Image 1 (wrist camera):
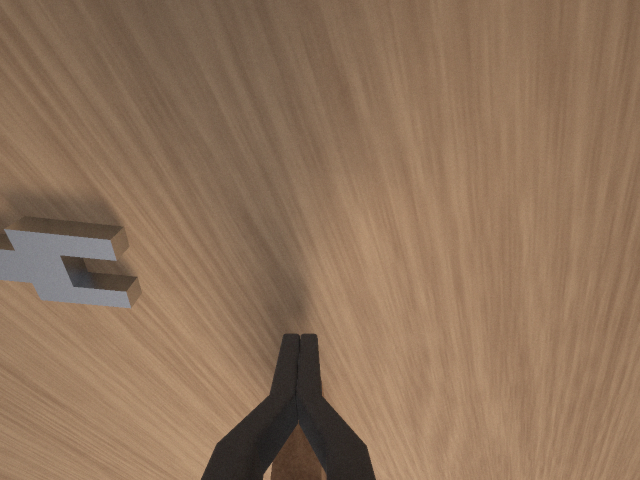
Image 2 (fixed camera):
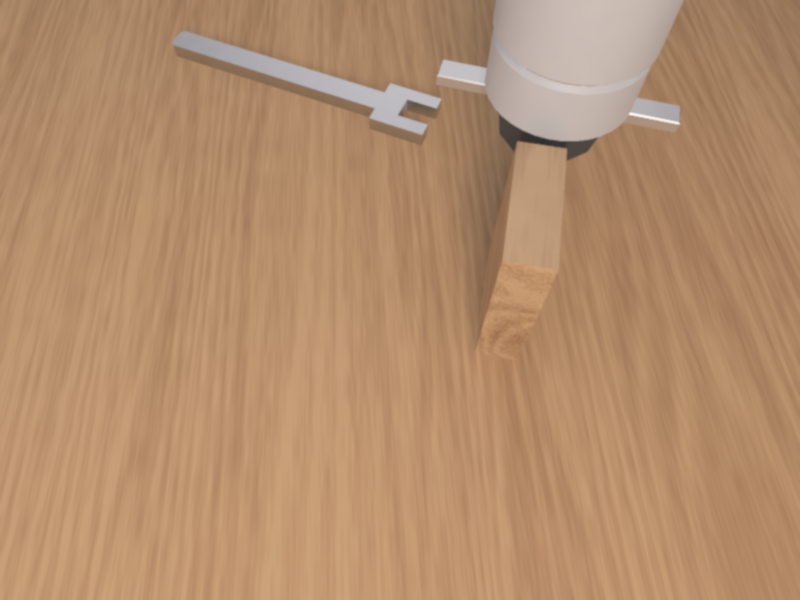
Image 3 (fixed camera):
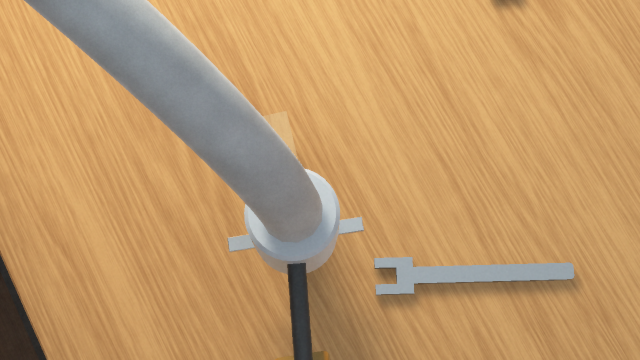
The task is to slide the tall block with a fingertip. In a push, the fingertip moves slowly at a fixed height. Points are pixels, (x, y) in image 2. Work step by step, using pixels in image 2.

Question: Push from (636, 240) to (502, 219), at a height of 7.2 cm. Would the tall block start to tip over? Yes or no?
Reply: Center of mass: (517, 258)
The push is 7.2 cm up, and the edge of the base is 1.1 cm past the center of mass.
Tipping takes table friction over about 0.2, and most tables have more.
Answer: Yes
